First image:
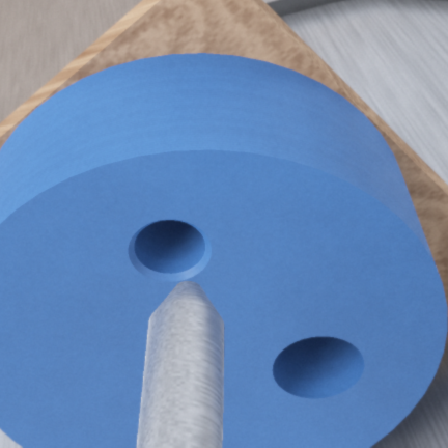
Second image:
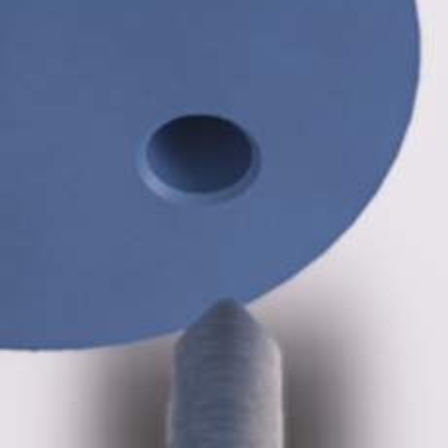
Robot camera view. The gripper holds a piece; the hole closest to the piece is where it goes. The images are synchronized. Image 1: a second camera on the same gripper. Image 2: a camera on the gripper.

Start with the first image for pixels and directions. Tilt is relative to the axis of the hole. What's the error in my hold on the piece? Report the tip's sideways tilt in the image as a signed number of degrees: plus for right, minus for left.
4°

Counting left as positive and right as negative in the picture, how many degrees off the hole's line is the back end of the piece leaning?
4°

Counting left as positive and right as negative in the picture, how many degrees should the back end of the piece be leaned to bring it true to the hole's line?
-4°

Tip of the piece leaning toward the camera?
Yes

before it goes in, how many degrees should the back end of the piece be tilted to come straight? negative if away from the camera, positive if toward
+6°

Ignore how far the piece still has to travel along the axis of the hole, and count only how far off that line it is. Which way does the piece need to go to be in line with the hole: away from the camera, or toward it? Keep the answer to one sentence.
It needs to go away from the camera.

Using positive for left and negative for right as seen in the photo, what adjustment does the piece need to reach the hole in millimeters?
+2 mm

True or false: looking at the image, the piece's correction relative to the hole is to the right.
False
